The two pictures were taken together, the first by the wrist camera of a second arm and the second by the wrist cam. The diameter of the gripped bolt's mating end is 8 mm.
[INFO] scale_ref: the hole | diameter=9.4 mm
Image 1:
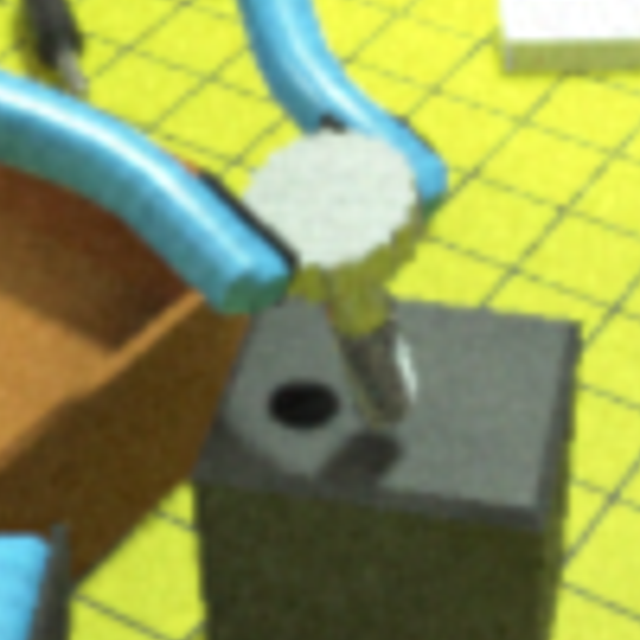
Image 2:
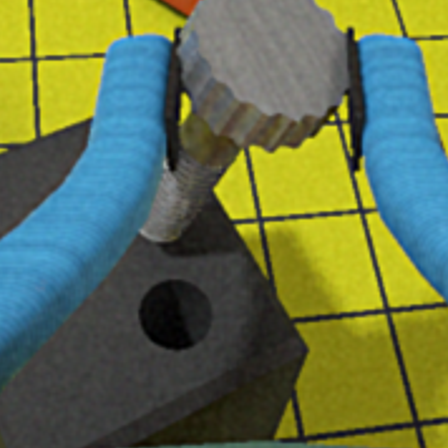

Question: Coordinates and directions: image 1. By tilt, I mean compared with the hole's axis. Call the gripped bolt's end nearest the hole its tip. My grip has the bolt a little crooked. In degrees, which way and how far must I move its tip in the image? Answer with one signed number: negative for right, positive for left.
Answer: 10°
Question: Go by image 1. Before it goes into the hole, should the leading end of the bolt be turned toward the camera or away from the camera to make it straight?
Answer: toward
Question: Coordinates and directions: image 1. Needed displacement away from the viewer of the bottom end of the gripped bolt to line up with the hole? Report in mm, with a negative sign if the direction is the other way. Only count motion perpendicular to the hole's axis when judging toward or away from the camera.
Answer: 5
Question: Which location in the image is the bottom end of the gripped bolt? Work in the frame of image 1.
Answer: [385, 401]
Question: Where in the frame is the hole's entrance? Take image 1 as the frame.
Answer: [303, 404]
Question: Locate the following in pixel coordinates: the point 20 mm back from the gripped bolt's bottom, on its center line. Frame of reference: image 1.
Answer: [357, 301]
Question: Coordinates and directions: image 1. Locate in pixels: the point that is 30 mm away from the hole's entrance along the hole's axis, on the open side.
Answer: [297, 217]
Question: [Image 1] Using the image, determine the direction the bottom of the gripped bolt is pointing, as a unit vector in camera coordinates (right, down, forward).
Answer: [0.16, 0.62, 0.76]
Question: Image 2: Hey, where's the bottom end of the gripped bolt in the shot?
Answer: [157, 215]
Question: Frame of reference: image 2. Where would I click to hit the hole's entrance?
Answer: [175, 314]
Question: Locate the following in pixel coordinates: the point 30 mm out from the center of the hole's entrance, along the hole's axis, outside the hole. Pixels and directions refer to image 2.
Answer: [202, 187]
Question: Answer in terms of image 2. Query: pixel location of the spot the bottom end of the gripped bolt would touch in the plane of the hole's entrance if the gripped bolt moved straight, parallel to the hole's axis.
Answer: [154, 235]
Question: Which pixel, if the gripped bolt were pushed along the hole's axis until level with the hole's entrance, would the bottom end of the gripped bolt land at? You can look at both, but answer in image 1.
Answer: [385, 430]
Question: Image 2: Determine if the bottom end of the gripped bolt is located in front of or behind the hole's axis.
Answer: behind
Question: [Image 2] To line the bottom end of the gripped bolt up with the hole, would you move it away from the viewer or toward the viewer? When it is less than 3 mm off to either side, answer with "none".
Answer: toward
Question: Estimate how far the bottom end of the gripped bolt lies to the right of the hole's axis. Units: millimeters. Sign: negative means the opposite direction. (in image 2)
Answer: -5
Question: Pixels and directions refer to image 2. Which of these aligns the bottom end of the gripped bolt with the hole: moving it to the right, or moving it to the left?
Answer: right
